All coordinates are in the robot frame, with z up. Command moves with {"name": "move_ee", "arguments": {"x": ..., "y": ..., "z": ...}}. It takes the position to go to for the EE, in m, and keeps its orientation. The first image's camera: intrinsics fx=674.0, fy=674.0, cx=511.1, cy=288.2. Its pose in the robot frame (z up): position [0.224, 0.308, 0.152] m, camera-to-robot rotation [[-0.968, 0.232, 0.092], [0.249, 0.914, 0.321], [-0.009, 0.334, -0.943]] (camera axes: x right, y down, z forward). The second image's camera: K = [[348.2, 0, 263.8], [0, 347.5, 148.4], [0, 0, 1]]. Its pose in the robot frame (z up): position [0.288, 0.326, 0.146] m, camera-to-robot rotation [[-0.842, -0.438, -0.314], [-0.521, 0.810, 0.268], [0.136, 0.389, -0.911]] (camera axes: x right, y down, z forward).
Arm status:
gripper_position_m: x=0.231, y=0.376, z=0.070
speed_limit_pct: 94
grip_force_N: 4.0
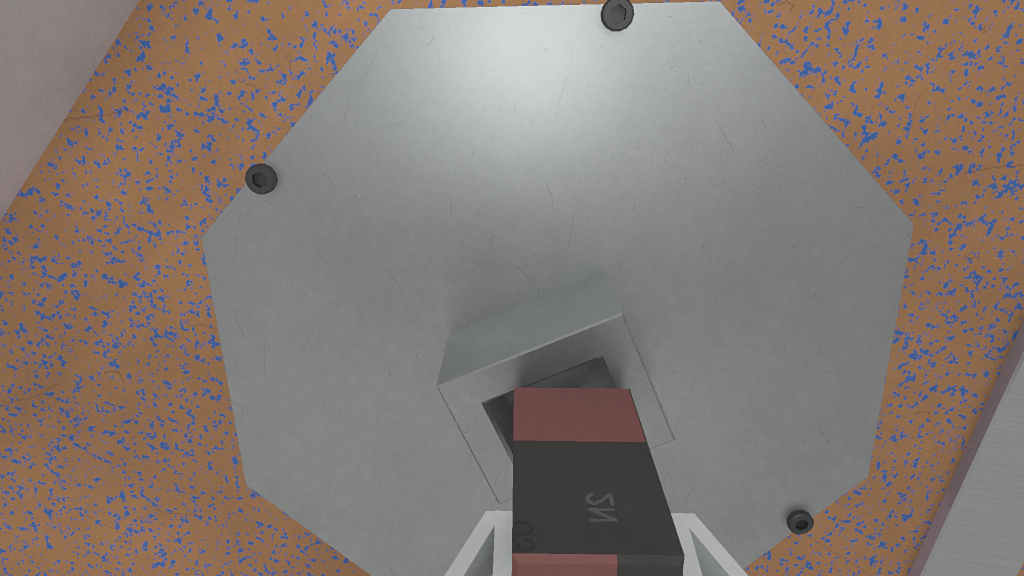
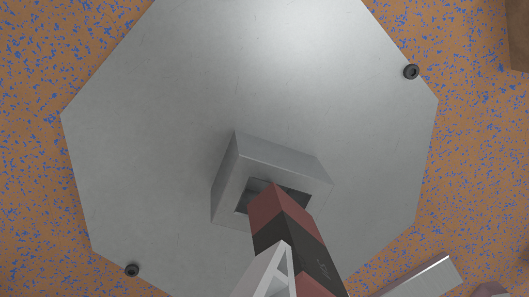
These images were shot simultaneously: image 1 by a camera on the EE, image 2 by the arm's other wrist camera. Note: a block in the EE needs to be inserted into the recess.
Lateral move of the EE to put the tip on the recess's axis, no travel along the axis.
{"name": "move_ee", "arguments": {"x": 0.234, "y": 0.376, "z": 0.070}}
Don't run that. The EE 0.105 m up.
{"name": "move_ee", "arguments": {"x": 0.231, "y": 0.376, "z": 0.175}}
